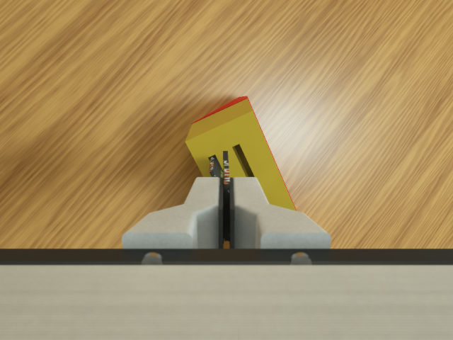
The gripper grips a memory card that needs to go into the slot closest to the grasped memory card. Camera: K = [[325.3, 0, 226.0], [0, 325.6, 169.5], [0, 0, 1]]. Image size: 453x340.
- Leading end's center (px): (225, 176)
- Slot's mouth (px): (245, 166)
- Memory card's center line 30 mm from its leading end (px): (226, 210)
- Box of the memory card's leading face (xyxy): [222, 150, 227, 199]
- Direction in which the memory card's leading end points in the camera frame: [-0.02, -0.40, 0.92]
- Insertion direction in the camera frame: [0.00, -0.36, 0.93]
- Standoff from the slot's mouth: 30.6 mm
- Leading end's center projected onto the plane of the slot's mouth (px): (225, 154)
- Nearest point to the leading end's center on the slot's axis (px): (249, 190)

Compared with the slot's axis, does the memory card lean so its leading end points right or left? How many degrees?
Left, 1°

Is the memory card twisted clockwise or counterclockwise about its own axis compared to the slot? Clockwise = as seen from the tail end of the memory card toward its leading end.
Clockwise

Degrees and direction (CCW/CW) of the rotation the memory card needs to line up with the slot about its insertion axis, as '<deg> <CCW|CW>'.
25 CCW

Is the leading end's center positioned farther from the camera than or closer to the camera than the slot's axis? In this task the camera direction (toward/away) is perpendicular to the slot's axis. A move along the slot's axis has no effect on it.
Closer

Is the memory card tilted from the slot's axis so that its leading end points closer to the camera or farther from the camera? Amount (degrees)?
Closer, 3°
